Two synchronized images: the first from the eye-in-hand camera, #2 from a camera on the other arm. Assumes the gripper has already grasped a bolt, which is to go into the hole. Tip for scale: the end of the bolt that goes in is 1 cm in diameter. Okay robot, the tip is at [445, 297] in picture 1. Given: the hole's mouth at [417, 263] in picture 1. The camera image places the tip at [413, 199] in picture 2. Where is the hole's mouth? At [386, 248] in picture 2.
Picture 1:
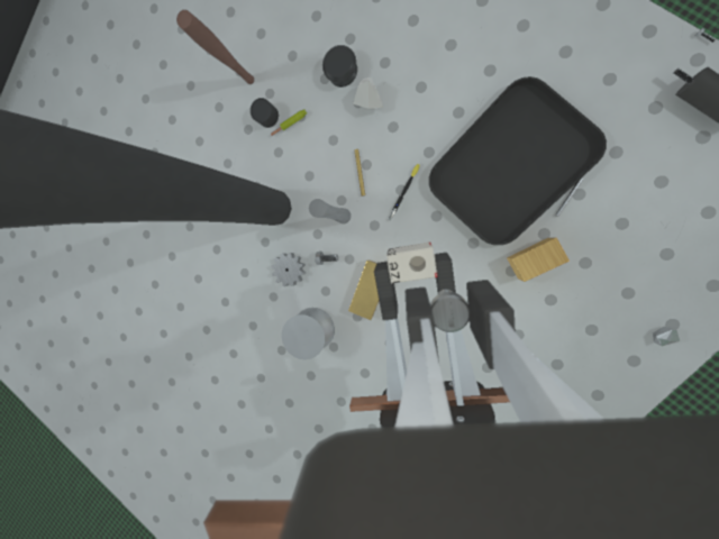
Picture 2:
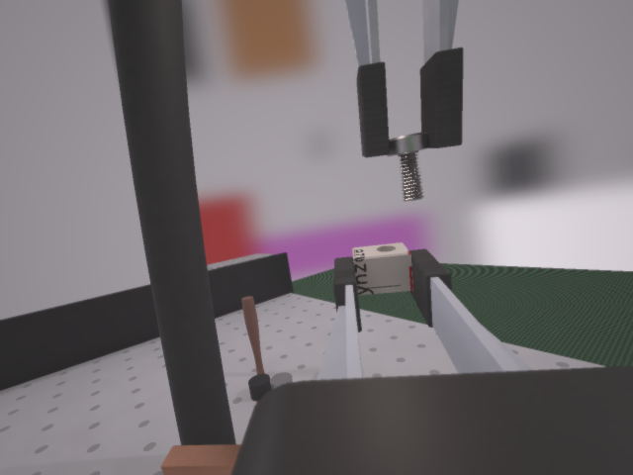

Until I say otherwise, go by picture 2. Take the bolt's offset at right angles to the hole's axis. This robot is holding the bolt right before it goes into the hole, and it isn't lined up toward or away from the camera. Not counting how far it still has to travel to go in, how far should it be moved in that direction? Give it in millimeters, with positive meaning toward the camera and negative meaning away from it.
-12.5 mm

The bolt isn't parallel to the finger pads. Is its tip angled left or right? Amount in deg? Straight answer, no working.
Right, 4°

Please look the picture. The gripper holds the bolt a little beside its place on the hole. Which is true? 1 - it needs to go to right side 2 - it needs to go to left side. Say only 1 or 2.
2

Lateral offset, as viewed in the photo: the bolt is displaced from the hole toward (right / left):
Right

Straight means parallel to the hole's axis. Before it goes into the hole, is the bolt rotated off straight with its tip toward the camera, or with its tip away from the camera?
It's rotated with its tip toward the camera.
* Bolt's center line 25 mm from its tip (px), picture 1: [449, 311]
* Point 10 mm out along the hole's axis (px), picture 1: [418, 267]
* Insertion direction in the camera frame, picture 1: [0.16, -0.25, 0.95]
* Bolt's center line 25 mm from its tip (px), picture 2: [407, 146]
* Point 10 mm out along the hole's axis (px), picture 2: [384, 231]
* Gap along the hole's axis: 28.4 mm
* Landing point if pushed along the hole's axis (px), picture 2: [416, 254]
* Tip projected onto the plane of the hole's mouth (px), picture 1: [440, 282]

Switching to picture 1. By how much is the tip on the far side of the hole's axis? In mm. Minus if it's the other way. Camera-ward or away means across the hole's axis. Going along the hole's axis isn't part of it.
16.2

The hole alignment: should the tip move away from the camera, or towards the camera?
Towards

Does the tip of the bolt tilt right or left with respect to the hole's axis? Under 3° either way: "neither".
neither
